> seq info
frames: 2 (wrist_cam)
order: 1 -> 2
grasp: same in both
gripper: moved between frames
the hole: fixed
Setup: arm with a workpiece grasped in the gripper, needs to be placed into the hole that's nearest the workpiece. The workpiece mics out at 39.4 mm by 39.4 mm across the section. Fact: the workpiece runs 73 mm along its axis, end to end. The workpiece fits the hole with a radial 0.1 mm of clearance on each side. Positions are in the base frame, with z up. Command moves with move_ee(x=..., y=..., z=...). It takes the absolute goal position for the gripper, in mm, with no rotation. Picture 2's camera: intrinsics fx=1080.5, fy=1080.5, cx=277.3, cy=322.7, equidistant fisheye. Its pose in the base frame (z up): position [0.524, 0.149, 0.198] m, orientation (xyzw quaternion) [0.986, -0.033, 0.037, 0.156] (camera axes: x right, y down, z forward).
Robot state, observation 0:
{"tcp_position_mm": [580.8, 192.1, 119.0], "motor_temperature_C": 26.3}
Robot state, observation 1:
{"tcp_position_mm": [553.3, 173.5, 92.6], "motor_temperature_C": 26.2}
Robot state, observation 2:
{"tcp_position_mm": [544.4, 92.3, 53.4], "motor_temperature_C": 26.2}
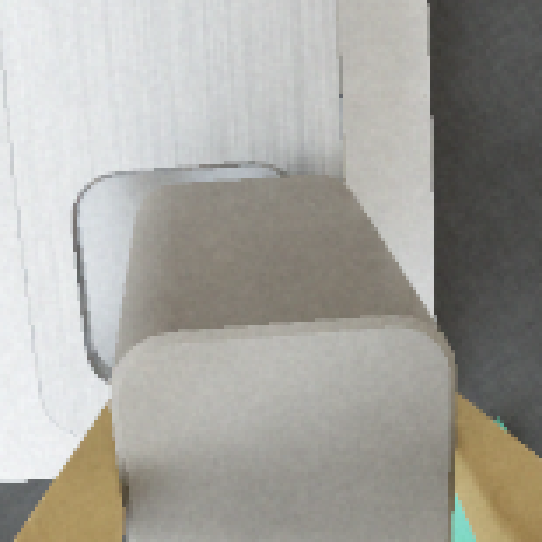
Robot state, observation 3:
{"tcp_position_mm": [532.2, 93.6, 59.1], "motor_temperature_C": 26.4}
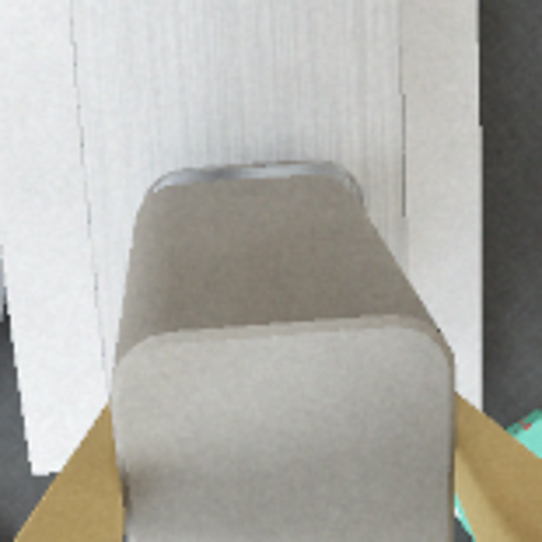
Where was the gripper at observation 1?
[553.3, 173.5, 92.6]

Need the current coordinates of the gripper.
[532.2, 93.6, 59.1]

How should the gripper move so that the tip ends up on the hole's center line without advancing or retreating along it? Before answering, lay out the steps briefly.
Now at [532.2, 93.6, 59.1]
Move by [1.6, -0.7, 0.0]
x: 532.2 + 1.6 = 533.8
y: 93.6 - 0.7 = 92.9
z: 59.1 + 0.0 = 59.1
=> move_ee(x=533.8, y=92.9, z=59.1)

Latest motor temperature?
26.4 C
